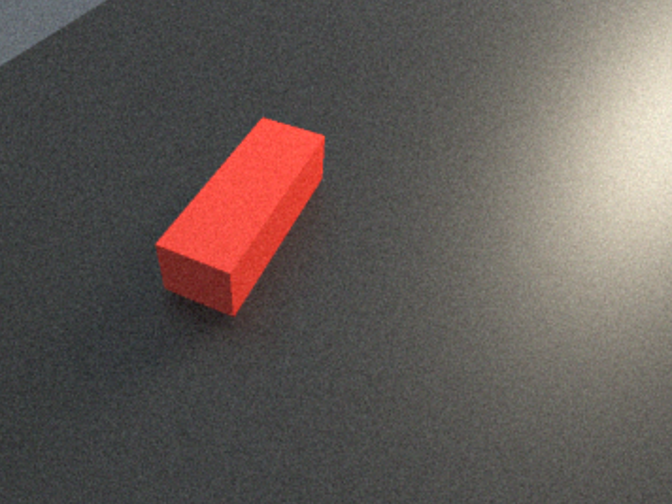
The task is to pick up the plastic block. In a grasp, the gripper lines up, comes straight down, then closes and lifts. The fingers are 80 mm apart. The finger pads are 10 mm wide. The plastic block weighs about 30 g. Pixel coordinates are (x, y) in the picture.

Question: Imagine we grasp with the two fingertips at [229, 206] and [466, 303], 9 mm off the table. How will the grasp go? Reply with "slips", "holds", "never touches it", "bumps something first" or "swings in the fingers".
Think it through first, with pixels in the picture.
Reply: Way in: a finger hits the plastic block at [207, 185].
Answer: bumps something first
